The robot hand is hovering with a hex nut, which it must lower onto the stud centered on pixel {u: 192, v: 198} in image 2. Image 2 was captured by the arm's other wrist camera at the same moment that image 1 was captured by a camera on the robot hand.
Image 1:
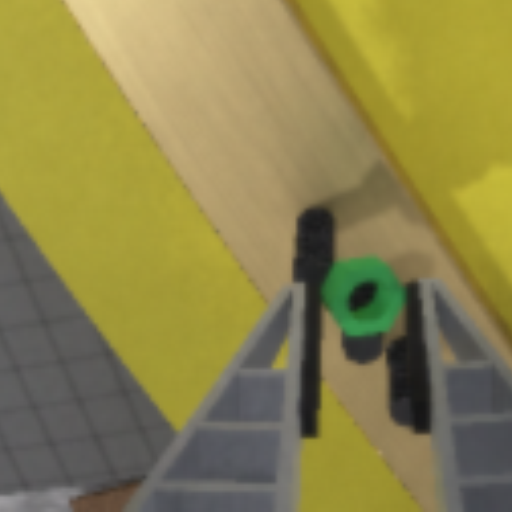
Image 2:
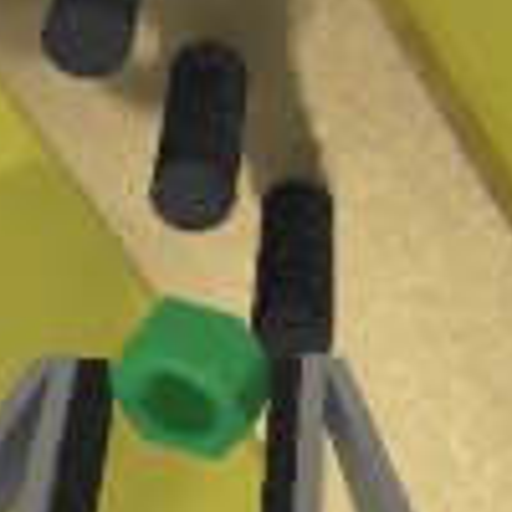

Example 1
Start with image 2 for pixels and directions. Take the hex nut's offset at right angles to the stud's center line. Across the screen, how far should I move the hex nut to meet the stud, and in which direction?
2.3 mm to the left
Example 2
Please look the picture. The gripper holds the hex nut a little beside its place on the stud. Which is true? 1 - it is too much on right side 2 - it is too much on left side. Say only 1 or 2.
1
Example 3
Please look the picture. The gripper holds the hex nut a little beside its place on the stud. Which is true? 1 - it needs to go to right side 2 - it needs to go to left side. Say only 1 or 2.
2
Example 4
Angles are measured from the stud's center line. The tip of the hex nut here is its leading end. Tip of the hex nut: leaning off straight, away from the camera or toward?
Toward
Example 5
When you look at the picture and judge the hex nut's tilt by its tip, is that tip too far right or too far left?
The tip is too far right.
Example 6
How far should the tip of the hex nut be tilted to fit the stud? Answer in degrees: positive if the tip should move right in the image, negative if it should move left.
-19°
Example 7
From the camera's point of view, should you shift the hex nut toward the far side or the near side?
The near side
